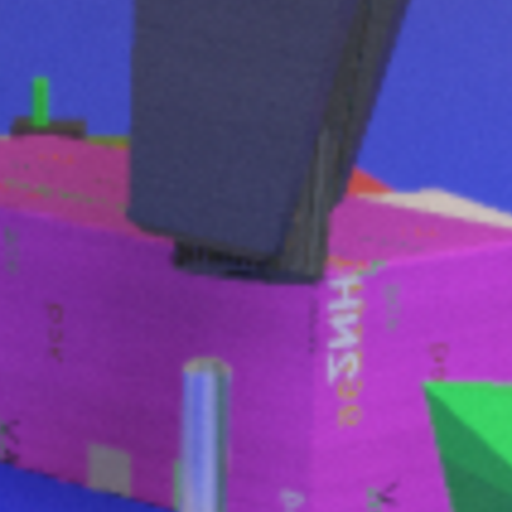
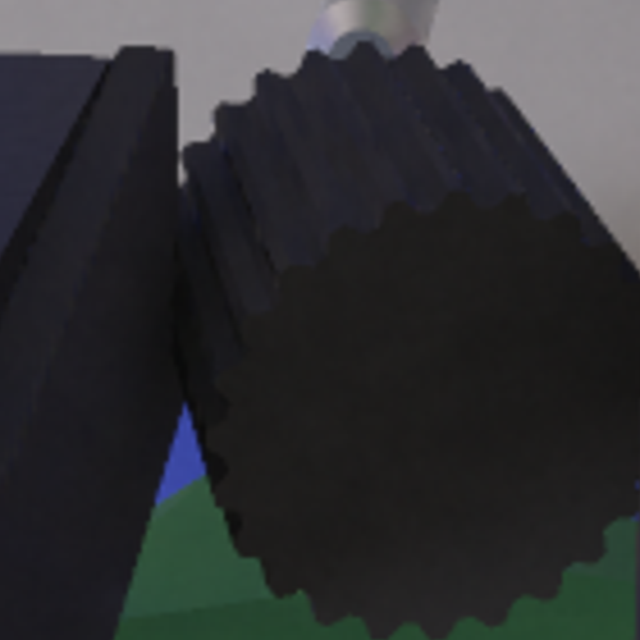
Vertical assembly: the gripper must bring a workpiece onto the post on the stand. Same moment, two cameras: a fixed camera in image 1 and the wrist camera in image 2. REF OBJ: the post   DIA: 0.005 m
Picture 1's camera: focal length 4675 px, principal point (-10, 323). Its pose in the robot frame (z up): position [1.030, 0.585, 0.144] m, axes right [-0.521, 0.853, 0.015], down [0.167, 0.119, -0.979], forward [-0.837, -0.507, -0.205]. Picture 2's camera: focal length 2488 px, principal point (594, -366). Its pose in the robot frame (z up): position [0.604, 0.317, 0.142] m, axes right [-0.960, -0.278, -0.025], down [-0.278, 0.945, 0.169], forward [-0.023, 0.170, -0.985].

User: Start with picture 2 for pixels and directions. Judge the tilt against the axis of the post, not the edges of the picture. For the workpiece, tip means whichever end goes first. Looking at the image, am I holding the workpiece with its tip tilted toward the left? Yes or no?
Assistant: Yes
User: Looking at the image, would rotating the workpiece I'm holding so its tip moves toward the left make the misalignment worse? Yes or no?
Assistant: Yes
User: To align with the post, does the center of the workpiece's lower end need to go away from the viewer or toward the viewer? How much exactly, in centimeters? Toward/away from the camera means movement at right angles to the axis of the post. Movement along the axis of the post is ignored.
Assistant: toward, 0.35 cm
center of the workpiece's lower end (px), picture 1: (248, 274)
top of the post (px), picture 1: (207, 360)
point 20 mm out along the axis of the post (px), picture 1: (211, 172)
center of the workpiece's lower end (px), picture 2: (357, 236)
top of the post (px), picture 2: (361, 61)
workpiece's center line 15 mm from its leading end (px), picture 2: (444, 411)
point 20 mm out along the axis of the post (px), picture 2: (294, 254)
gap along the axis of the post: 0.93 cm
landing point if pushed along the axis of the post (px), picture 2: (383, 149)
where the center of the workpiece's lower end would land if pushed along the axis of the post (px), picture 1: (245, 361)
